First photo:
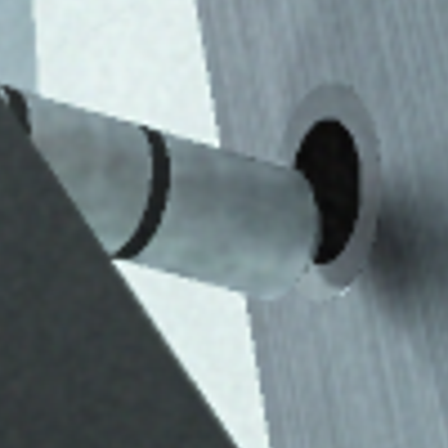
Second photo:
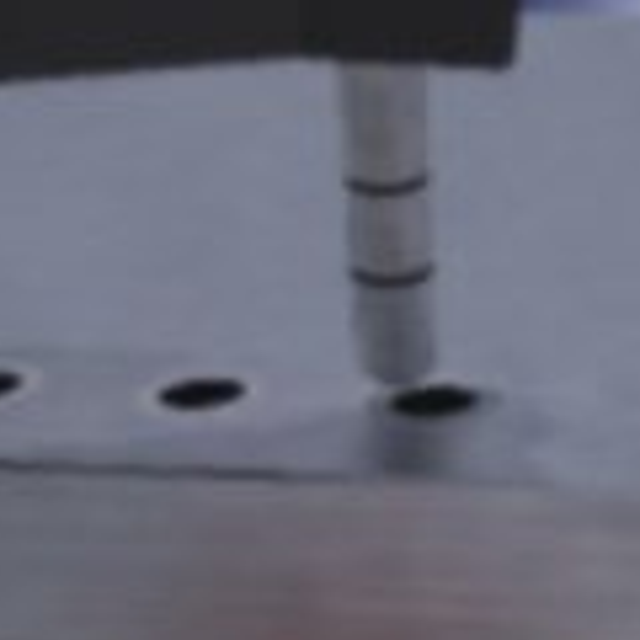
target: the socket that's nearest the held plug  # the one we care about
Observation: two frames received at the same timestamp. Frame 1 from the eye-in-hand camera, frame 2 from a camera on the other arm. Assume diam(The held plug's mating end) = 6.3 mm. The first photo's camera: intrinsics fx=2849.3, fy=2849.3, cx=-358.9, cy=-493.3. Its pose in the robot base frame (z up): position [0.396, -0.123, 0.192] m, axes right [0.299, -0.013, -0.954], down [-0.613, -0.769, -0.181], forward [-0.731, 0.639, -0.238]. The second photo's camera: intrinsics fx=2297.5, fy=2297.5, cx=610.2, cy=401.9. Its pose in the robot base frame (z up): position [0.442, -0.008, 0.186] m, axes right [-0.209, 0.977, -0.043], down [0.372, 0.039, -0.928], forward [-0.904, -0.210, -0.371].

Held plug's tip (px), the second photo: [396, 373]
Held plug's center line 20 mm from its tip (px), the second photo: [384, 135]
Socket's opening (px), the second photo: [433, 401]

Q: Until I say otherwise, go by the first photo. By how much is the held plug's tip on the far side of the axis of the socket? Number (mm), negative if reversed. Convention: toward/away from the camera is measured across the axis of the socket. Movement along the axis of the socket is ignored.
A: -1.4

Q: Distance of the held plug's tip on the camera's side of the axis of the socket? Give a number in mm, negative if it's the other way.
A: 1.4
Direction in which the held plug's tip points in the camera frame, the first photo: [0.91, 0.31, 0.28]

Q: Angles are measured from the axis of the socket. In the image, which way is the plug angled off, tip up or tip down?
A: Tip down

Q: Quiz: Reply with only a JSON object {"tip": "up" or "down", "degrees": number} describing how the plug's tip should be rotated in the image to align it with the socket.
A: {"tip": "up", "degrees": 7}
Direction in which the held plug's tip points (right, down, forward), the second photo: [0.00, 0.87, 0.49]
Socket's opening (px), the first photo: [325, 190]
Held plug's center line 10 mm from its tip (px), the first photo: [115, 188]
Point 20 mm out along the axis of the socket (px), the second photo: [414, 153]
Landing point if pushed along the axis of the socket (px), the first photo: [335, 243]
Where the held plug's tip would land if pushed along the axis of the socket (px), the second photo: [399, 400]
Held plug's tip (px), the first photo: [293, 238]

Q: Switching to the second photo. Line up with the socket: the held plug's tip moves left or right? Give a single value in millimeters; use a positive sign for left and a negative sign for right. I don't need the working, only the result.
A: -2.7

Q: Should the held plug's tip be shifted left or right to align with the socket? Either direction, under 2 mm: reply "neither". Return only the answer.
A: Right
